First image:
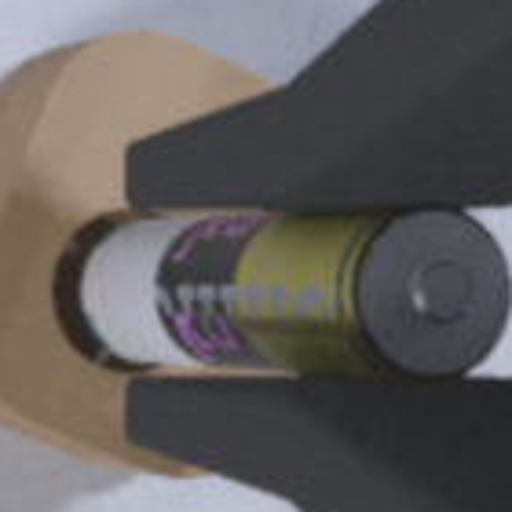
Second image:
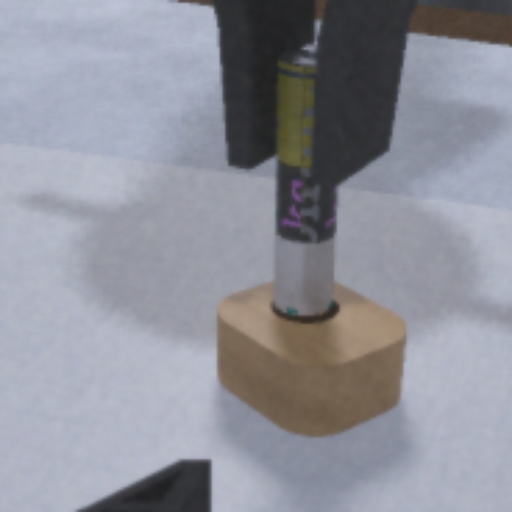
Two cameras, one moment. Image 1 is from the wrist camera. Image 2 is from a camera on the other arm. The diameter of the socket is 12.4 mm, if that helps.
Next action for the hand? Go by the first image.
Move the held battery 0.001 m toward the viewer. Then slide it straight in.
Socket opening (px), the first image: x=130, y=291
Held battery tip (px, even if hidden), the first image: x=146, y=291
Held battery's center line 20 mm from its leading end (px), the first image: x=261, y=291
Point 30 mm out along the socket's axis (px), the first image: x=307, y=290
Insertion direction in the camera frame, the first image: [-0.26, 0.01, 0.96]
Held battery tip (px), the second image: x=303, y=303
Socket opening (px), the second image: x=305, y=307
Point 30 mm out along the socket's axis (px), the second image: x=311, y=146
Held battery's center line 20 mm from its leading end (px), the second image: x=306, y=198
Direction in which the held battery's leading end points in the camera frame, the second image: [-0.05, 0.89, 0.46]
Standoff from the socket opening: 0.001 m
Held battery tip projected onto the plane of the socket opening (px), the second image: x=302, y=309
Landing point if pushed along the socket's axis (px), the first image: x=141, y=291
